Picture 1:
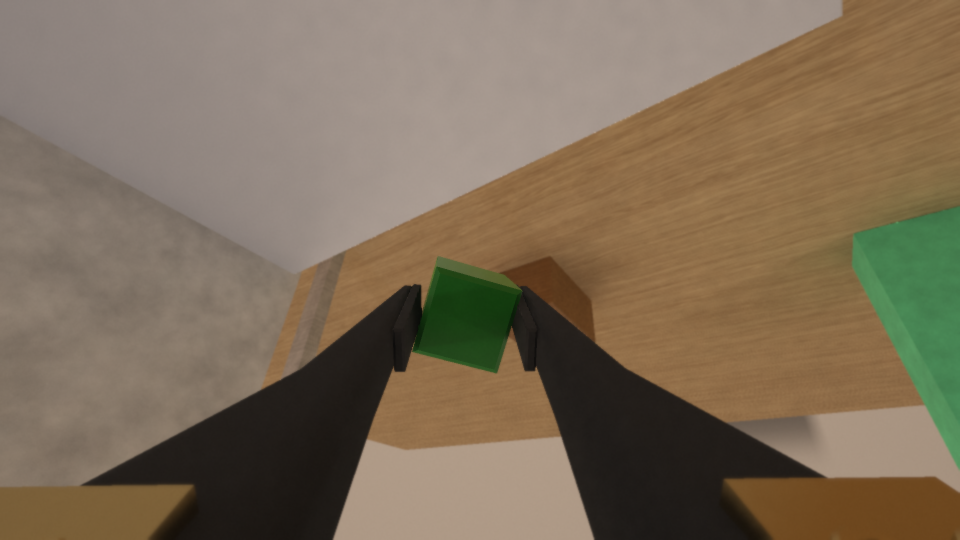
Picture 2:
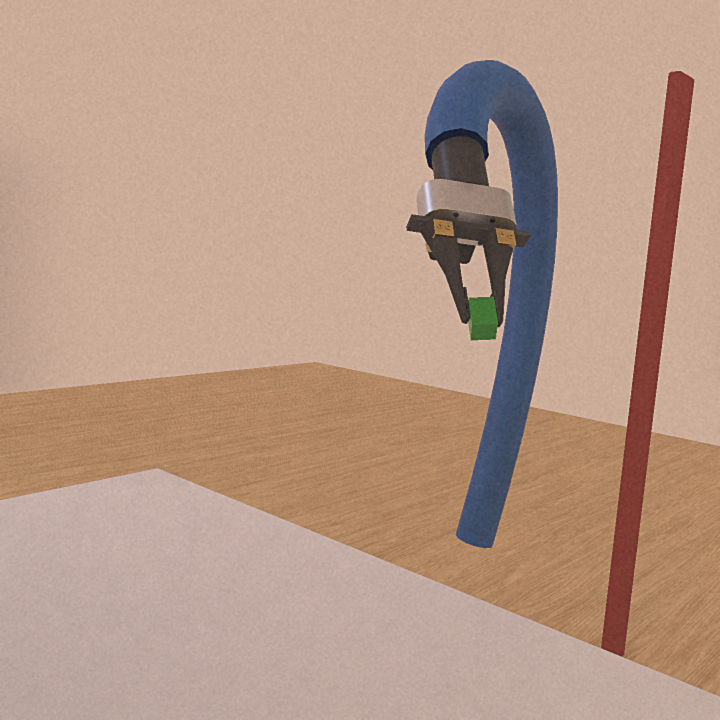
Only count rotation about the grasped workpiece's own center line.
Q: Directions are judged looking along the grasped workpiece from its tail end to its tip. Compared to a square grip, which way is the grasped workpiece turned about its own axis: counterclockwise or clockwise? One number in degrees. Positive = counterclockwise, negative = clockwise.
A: -16
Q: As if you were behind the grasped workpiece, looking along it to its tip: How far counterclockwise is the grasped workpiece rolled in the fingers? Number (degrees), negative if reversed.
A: -16
